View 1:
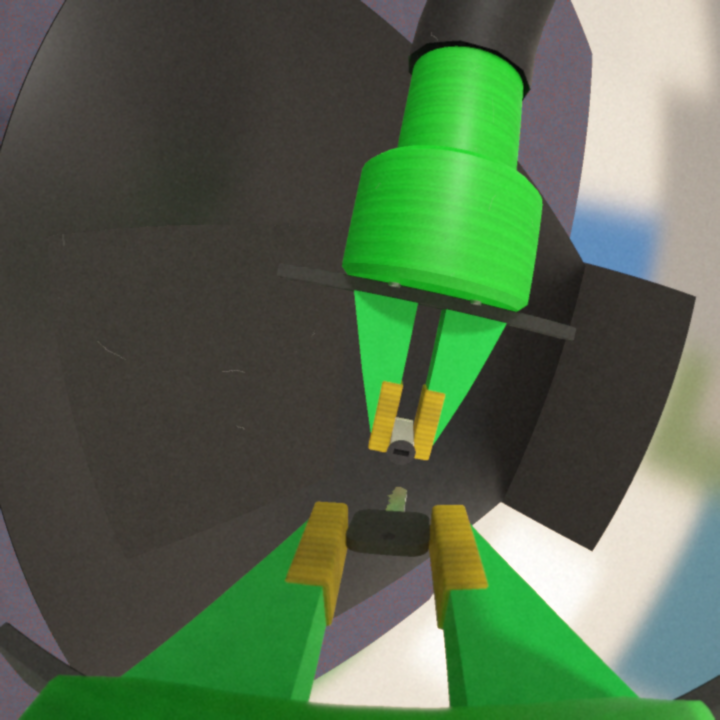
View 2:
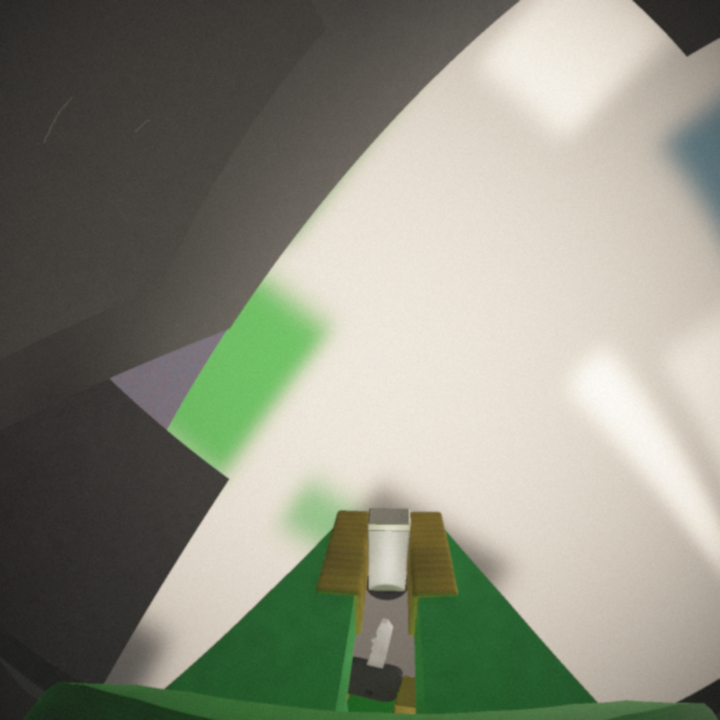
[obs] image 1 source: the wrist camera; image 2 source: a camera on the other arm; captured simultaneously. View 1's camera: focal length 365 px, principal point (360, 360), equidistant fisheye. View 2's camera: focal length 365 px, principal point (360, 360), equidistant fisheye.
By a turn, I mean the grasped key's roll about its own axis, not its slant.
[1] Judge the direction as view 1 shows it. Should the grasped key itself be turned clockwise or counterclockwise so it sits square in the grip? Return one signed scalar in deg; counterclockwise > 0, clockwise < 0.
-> 1

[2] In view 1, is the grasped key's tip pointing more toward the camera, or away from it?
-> Away
